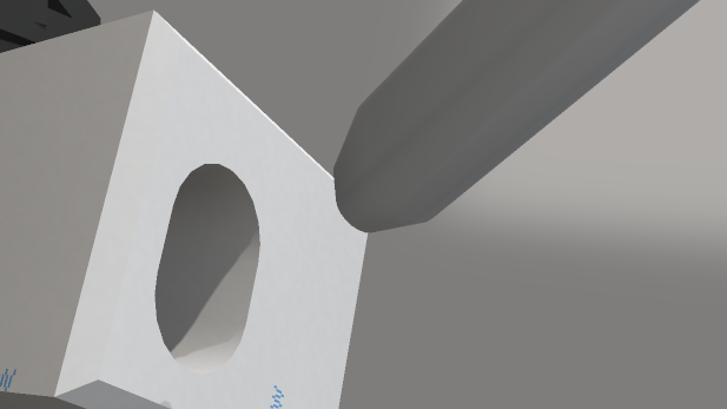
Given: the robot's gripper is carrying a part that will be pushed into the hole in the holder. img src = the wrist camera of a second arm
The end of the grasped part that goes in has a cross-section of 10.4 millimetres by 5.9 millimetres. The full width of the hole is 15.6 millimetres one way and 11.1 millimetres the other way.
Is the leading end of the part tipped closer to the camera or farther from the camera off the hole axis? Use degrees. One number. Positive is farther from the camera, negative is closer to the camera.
+11

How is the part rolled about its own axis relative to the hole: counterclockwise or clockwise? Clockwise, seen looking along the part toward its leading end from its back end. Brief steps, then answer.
Across its leading end, its midline runs from (334, 186) to (375, 206)
Matched to the hole, that would run from (335, 189) to (374, 203)
So it's rolled about 8° clockwise
Final answer: Clockwise

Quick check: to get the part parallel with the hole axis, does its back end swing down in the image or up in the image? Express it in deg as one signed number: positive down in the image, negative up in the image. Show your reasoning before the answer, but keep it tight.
Leading end at (355, 196)
10 mm back along its center line: (464, 95)
If it were straight, that would be at (506, 184)
The difference has a component of 90.2 px up in the image
At about 16.92 px/mm, that's 90.2 / 16.92 = 5.3 mm
Its back end leans asin(5.3 / 10) = 32° that way, so its leading end points down in the image
Final answer: +32

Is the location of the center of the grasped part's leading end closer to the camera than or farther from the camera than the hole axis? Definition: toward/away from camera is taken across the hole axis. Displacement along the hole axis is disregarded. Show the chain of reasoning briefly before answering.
Leading end at (355, 196), hole at (211, 267)
Gap along the axis ≈ 10.4 mm
Pushed straight in, it lands at (229, 206)
Its miss has a component of 21.5 px farther from the camera
Scale that way ≈ 8.05 px/mm
Offset = 21.5 / 8.05 = 2.7 mm
Final answer: Farther

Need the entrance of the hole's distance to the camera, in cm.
6.3 cm

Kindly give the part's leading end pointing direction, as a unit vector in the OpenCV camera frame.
[-0.51, 0.52, 0.69]
